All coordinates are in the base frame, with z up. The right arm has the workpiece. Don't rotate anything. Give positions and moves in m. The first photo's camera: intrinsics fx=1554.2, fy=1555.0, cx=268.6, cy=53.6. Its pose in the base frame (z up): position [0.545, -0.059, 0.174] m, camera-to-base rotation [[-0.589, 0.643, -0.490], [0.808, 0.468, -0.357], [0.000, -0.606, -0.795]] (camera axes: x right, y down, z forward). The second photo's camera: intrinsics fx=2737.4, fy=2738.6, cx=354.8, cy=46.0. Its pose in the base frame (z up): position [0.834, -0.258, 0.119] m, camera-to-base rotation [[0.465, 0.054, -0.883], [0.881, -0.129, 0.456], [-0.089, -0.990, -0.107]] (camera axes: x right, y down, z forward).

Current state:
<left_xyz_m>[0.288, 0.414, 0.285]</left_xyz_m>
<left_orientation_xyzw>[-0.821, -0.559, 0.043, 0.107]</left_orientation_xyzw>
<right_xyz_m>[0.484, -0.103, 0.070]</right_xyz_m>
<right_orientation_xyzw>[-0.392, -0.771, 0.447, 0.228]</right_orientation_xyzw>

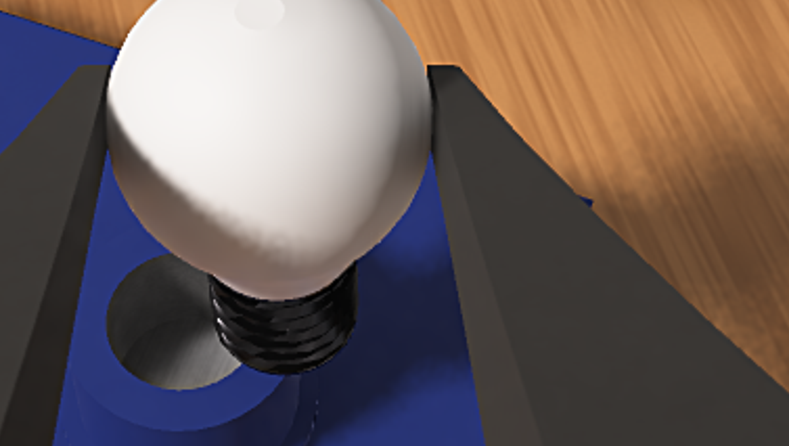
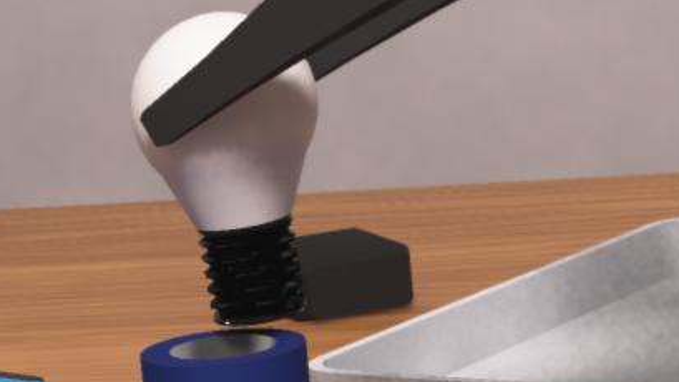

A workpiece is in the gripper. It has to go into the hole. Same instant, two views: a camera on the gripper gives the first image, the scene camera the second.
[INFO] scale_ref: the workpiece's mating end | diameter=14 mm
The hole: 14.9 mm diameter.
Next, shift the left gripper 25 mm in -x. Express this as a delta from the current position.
[-0.025, 0.000, 0.000]
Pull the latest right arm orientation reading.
[-0.392, -0.771, 0.447, 0.228]
